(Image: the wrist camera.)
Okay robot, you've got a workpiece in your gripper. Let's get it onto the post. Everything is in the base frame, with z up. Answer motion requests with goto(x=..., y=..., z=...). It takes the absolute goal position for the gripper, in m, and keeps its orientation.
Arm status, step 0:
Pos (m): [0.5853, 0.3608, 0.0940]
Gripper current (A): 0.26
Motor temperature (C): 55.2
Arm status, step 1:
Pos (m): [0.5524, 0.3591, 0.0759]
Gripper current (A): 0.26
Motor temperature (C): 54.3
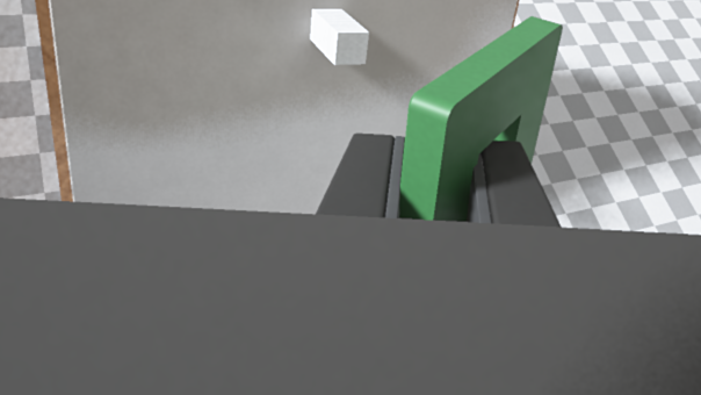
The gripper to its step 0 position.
goto(x=0.5853, y=0.3608, z=0.0940)
